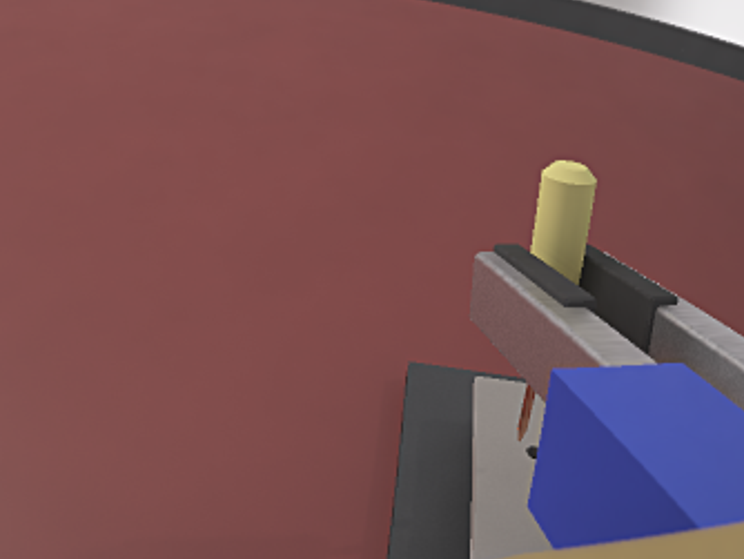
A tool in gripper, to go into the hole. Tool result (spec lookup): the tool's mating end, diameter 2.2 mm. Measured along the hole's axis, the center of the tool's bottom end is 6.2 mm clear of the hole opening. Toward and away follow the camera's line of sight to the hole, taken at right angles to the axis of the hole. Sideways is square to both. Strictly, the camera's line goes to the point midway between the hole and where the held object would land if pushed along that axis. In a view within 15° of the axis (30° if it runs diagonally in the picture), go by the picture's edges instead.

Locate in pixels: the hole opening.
[534, 451]
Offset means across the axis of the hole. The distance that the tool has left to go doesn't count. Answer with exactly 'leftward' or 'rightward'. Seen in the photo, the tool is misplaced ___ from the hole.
leftward
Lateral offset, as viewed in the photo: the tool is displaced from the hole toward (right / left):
Left
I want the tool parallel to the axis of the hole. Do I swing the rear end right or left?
right
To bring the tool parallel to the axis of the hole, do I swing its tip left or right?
left
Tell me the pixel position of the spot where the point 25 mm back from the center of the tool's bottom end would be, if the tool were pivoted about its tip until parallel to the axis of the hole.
[551, 353]
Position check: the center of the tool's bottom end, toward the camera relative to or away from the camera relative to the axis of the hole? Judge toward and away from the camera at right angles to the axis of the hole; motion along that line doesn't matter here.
toward
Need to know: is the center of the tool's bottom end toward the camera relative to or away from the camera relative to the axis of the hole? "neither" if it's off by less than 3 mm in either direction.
toward
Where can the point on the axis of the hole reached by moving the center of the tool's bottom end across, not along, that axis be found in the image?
[542, 433]
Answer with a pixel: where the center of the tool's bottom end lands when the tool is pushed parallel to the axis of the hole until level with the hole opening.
[511, 460]
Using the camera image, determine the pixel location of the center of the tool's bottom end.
[519, 441]
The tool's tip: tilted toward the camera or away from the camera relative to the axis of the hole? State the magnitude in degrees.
toward, 11°
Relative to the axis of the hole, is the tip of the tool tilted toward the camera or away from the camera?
toward
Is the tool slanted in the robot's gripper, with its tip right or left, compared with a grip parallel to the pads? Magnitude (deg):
0°
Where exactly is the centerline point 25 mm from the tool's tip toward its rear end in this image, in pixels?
[541, 337]
